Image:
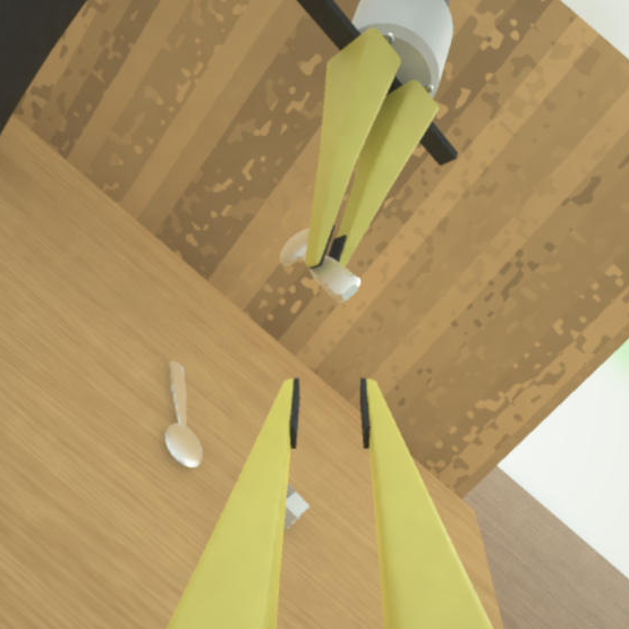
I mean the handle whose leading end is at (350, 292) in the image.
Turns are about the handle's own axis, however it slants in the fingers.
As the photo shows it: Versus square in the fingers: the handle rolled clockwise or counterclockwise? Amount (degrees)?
Clockwise, 10°

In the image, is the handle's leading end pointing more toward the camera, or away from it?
Toward
